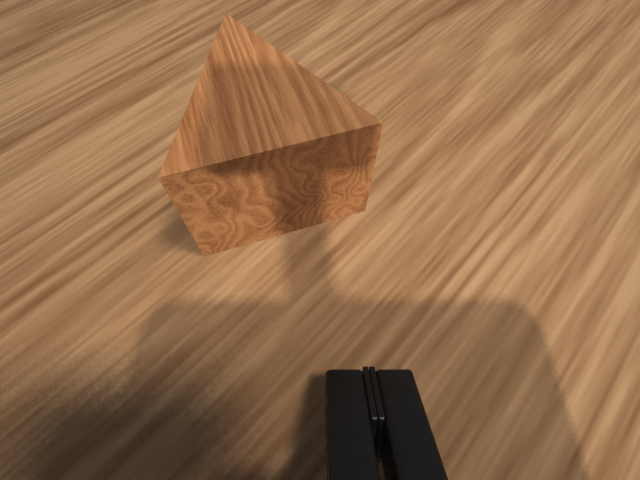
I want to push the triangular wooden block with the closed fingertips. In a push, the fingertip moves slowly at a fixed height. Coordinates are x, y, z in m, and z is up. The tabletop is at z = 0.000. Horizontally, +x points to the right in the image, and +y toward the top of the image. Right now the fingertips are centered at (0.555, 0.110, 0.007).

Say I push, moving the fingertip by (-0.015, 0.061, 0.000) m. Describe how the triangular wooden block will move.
It slides, and turns counterclockwise by about 5° (seen from above).
